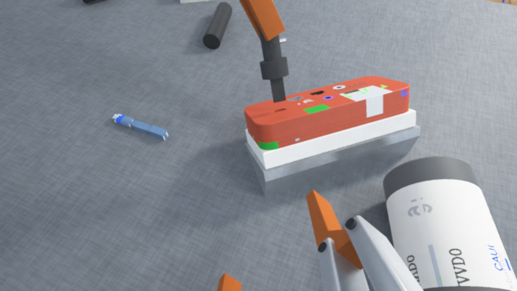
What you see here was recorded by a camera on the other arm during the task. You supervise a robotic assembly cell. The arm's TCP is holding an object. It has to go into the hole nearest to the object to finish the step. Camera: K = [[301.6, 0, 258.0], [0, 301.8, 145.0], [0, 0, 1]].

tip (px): (279, 101)
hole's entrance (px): (279, 110)
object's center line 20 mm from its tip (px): (275, 74)
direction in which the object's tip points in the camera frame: [0.17, 0.90, 0.40]
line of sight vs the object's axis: 74°
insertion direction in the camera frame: [0.17, 0.90, 0.40]
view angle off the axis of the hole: 72°
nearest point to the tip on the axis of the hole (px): (278, 100)
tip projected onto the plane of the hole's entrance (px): (280, 111)
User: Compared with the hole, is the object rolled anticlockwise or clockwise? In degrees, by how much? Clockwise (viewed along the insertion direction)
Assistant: Can't tell exactly from this view: probably between 23° clockwise and 13° anticlockwise. A closer look or another angle would help.
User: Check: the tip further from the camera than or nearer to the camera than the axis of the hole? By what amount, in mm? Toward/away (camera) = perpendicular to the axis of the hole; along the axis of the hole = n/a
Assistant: Unclear from this view: probably between 10.0 mm nearer and 1.0 mm further. A closer look or another angle would help.
